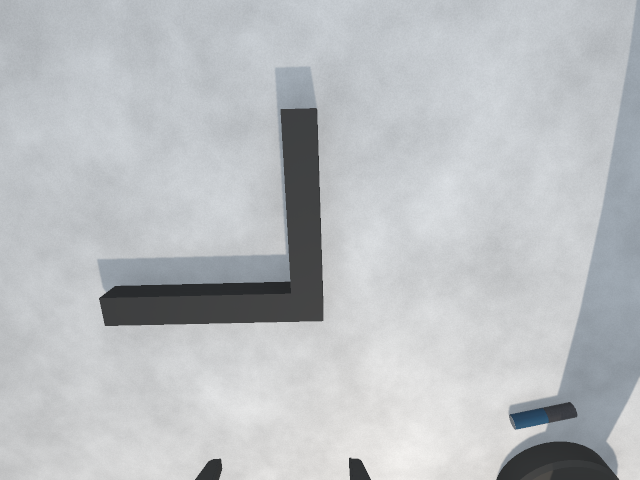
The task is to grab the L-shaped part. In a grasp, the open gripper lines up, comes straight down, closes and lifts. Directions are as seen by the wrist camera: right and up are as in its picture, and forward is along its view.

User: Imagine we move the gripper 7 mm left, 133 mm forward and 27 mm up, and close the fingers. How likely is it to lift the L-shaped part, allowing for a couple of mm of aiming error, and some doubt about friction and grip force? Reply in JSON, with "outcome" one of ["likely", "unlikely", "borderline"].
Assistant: {"outcome": "unlikely"}
